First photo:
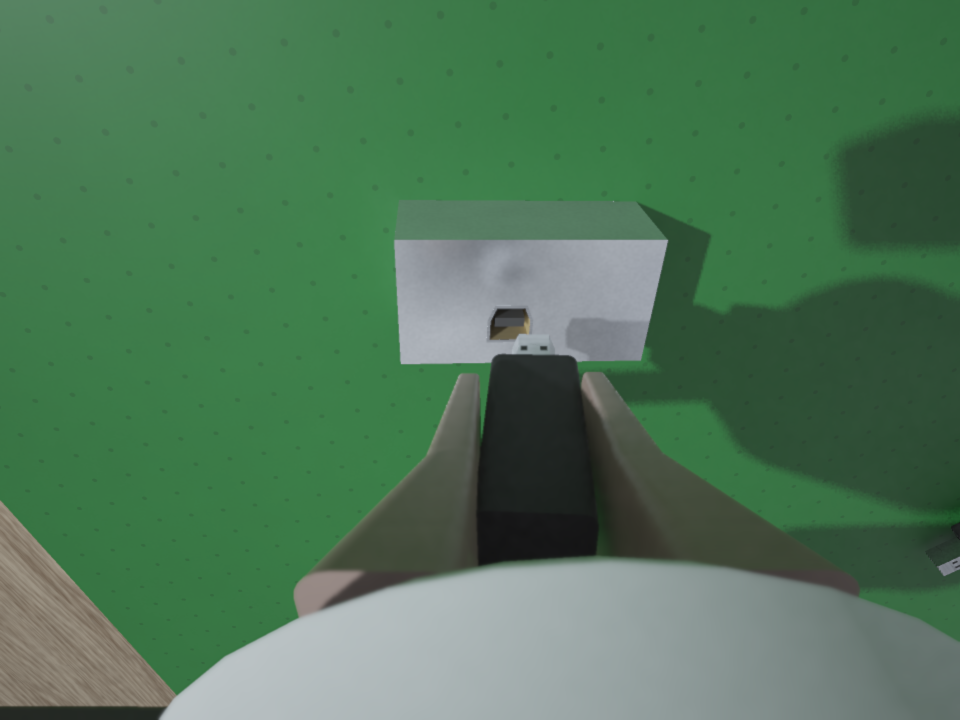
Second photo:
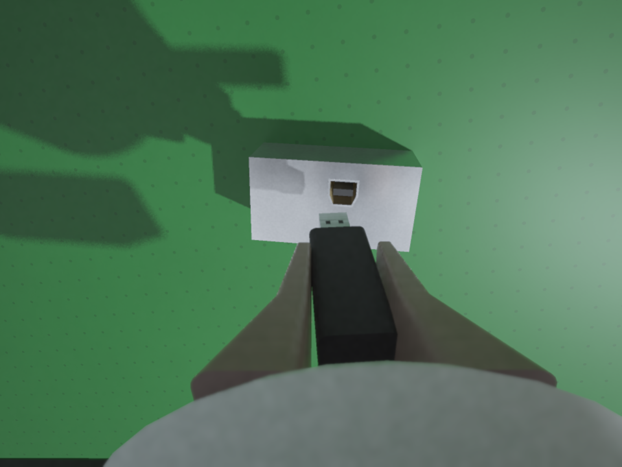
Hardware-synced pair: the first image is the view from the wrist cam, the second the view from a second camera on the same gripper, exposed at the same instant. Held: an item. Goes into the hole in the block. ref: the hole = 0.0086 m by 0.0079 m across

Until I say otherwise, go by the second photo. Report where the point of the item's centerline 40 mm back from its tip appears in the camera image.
(351, 321)

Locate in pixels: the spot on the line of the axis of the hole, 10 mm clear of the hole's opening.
(342, 204)

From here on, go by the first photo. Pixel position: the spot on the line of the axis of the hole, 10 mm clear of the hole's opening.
(515, 350)

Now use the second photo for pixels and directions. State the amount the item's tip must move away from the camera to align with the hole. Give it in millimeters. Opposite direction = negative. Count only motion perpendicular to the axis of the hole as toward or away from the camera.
-4

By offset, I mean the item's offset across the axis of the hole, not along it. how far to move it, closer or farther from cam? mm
closer, 4 mm

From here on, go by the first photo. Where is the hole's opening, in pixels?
(510, 324)

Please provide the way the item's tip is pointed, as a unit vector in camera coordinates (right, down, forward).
[0.08, -0.48, 0.87]

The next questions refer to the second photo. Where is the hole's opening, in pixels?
(342, 193)

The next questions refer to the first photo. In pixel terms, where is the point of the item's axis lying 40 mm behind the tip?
(533, 496)

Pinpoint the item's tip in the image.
(533, 350)

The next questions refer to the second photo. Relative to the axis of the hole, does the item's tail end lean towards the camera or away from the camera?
away

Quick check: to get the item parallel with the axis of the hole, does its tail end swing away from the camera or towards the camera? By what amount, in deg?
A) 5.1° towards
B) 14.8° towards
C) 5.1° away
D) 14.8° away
A

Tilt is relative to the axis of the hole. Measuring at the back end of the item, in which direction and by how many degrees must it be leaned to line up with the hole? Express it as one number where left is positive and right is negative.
+8.9°

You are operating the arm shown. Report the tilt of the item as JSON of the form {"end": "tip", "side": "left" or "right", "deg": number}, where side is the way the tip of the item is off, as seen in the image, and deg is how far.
{"end": "tip", "side": "left", "deg": 8.9}

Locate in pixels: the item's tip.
(332, 223)

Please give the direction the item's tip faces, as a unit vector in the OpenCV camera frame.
[-0.05, -0.51, 0.86]

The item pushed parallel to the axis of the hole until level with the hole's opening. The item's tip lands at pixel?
(334, 203)

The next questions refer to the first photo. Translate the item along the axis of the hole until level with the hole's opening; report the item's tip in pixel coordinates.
(522, 308)

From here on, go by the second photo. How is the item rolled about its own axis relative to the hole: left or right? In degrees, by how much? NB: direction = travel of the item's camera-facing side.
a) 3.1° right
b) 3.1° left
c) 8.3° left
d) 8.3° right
b

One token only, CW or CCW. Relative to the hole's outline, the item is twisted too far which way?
CCW
